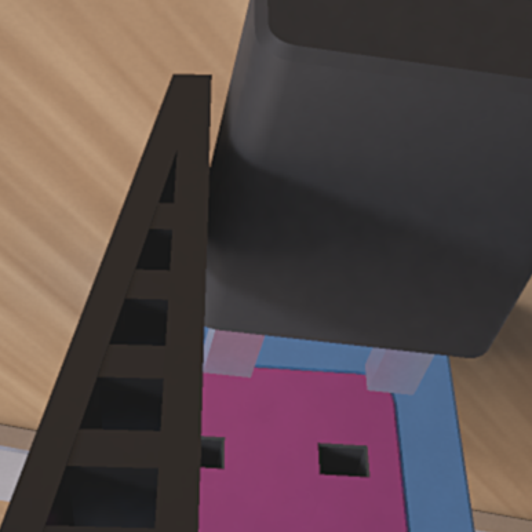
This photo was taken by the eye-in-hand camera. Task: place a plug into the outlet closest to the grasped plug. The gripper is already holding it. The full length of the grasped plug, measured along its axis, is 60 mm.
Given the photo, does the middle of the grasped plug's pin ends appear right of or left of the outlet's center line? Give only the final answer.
right
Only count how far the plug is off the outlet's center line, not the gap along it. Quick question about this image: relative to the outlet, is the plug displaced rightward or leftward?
It's displaced rightward.
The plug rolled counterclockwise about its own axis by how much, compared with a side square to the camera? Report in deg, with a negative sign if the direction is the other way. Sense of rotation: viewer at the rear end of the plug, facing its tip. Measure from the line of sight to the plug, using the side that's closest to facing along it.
+20.3
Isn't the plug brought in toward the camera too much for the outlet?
Yes
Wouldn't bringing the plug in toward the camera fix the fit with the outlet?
No
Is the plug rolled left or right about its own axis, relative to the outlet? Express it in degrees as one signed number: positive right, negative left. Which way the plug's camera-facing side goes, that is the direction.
0.0
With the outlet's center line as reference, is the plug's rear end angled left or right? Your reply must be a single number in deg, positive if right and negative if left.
+4.4
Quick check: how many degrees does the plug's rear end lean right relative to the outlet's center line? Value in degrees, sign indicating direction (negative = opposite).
+4.4
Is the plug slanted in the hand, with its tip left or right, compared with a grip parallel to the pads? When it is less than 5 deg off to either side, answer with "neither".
left
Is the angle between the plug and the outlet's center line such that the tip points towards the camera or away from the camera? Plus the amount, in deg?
towards, 1.2 deg
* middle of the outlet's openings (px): [271, 455]
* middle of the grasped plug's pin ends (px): [307, 373]
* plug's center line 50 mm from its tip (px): [416, 102]
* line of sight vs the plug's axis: 36.2 deg
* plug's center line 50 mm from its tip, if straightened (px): [378, 98]
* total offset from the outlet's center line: 3.2 mm
